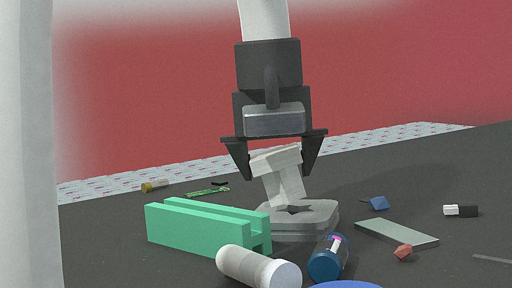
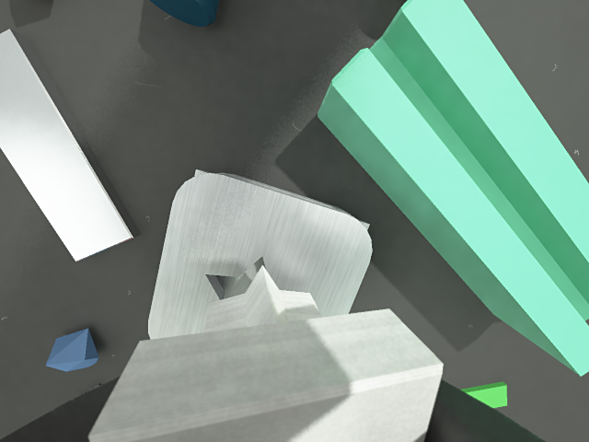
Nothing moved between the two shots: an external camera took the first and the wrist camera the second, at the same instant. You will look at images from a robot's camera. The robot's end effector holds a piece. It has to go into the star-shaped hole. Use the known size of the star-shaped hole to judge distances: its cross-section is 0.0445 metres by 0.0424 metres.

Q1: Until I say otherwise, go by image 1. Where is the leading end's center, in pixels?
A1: (288, 200)
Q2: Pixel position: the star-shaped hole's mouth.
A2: (296, 209)
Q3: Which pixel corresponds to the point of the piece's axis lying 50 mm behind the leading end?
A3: (275, 157)
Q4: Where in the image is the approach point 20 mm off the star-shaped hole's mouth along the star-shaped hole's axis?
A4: (295, 191)
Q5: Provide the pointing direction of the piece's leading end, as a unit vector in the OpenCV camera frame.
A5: [0.30, 0.95, 0.10]
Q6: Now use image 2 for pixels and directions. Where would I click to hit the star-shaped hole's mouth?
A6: (248, 301)
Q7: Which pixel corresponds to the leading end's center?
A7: (262, 311)
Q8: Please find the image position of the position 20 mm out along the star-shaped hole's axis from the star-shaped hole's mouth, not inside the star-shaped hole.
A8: (238, 330)
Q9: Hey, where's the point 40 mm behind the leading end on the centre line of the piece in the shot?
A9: (277, 413)
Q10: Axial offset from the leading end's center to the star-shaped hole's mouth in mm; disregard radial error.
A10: 11 mm
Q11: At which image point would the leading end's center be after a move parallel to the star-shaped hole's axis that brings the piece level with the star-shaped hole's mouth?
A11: (265, 297)
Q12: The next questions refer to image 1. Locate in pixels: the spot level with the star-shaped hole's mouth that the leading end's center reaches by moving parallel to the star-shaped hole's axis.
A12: (289, 210)
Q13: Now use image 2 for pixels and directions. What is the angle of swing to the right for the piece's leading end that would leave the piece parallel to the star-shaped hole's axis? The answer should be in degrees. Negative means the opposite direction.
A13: 13
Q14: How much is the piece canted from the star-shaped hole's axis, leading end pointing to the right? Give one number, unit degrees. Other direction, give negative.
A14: -13
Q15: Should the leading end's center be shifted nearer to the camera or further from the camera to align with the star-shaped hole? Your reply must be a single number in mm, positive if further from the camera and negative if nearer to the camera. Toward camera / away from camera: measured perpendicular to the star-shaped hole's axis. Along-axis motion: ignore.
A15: 4
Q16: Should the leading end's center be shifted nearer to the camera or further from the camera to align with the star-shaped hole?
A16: Further
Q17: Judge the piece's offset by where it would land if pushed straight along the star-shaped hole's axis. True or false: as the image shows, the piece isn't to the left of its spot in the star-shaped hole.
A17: True
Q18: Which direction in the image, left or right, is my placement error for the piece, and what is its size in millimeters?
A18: Right, 7 mm
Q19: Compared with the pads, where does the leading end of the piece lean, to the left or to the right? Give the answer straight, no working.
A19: Left
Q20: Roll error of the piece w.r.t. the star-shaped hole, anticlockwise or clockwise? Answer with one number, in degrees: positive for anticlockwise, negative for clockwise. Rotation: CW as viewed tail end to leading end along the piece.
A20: 16
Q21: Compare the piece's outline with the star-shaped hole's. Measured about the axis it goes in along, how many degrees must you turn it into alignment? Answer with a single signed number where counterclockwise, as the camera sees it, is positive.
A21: -16 degrees
